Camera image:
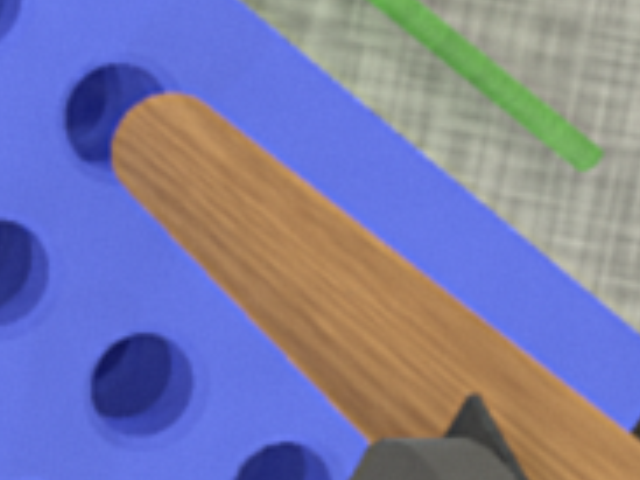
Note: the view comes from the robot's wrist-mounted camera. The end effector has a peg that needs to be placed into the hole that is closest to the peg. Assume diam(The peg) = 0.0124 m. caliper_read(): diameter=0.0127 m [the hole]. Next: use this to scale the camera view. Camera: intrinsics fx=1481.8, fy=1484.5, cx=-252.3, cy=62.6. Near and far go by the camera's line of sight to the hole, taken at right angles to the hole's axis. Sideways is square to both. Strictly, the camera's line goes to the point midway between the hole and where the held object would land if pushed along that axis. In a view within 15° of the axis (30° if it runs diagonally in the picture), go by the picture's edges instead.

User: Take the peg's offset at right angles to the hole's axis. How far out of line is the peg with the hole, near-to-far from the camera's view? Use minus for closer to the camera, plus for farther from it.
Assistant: +1 mm
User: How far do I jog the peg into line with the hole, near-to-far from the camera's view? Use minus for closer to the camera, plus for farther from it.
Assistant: -1 mm
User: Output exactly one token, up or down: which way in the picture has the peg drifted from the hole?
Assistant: down
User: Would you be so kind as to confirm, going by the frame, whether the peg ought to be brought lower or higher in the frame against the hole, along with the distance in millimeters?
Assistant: Higher, 1 mm
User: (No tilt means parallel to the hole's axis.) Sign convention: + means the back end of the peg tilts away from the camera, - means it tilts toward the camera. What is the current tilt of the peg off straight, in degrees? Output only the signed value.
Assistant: +4
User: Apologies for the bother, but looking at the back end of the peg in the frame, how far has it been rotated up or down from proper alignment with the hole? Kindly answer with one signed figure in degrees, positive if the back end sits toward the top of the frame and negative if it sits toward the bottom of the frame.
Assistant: -10°
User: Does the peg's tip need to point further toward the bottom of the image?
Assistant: Yes
